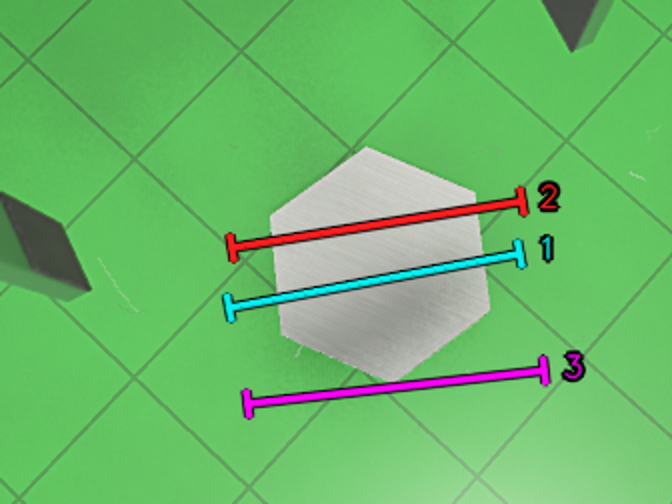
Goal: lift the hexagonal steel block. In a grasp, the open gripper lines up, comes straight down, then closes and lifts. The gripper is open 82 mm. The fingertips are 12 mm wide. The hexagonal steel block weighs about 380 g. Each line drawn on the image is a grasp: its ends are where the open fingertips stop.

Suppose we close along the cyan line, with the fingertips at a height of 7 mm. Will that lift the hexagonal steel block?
Yes.
